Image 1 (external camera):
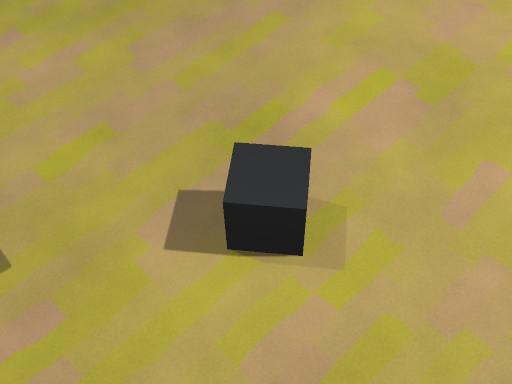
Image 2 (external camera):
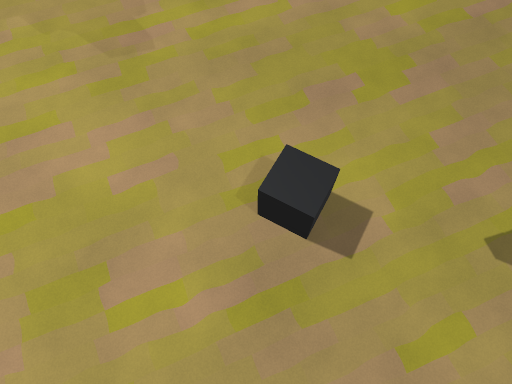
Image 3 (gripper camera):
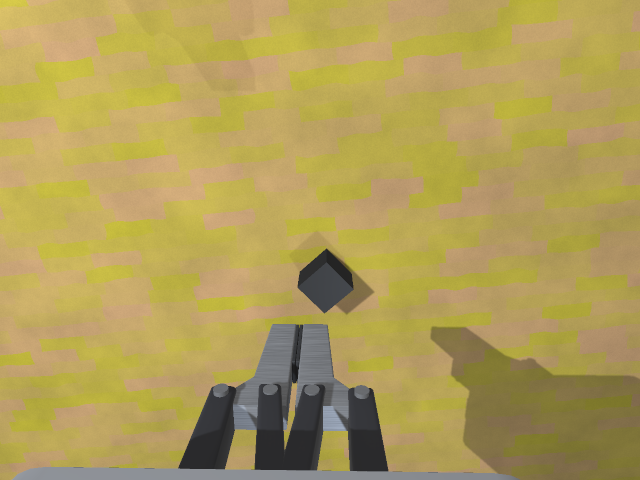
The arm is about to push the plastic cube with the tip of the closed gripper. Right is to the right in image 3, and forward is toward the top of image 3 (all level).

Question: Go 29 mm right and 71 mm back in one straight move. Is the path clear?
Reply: Yes.
